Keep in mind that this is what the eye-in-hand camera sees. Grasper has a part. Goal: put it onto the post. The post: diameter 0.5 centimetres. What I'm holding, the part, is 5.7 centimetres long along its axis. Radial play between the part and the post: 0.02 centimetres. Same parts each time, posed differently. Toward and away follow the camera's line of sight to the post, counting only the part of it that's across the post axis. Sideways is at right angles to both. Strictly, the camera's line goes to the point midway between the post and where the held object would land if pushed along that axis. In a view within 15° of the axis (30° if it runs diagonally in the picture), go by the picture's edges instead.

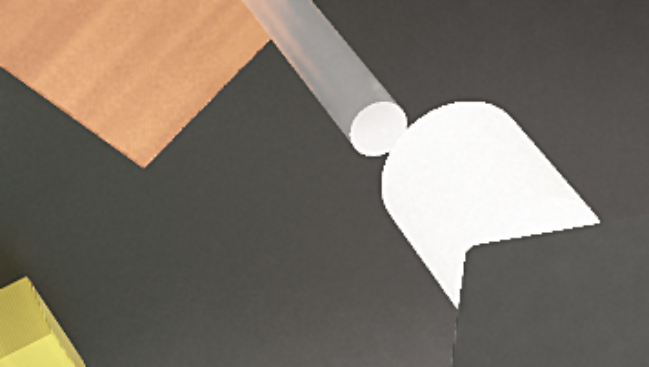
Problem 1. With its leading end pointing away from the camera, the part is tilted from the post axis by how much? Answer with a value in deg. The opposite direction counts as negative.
0

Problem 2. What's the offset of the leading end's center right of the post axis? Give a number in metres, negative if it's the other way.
0.0026

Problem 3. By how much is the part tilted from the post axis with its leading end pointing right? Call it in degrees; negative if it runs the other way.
1

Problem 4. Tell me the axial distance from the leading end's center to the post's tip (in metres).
0.0089 m

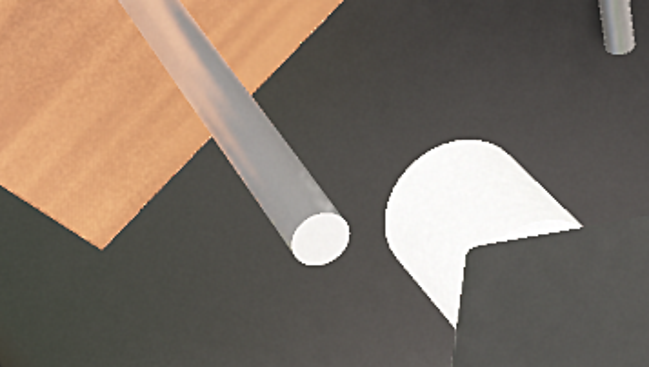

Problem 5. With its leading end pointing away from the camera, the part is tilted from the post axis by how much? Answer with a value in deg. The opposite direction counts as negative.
4

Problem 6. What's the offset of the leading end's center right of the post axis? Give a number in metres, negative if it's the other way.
0.0102

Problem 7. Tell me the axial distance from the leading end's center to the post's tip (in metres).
0.0052 m

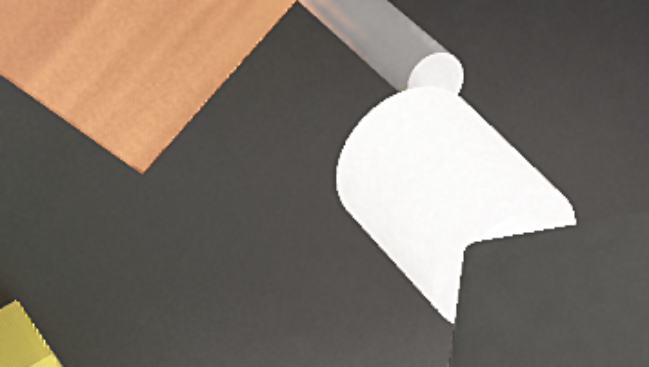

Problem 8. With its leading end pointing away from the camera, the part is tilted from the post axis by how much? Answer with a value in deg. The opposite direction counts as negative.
-7

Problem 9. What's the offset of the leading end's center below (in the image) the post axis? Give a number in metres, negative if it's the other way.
0.0058

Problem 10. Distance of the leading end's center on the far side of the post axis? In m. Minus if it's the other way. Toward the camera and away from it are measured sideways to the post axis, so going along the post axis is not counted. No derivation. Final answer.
-0.0013

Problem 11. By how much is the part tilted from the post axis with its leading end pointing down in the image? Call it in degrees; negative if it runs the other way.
-2

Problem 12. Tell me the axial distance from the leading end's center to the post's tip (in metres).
0.0046 m

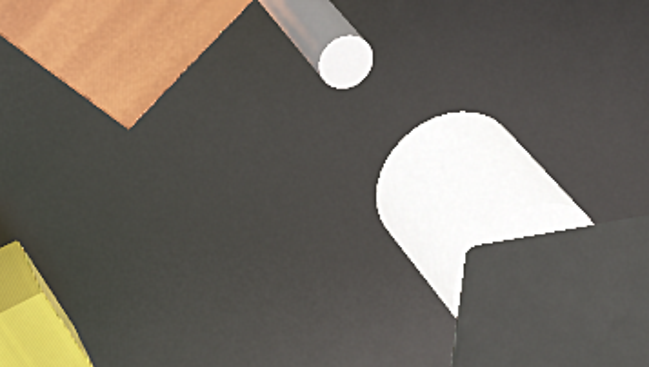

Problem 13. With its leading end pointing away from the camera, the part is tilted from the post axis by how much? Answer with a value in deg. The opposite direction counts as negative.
0

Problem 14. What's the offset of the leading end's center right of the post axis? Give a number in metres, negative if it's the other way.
0.0000

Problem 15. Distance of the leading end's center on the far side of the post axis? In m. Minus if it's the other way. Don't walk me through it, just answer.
0.0000

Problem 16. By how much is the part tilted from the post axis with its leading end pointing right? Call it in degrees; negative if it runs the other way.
0

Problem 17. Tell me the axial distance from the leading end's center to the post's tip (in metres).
0.0205 m
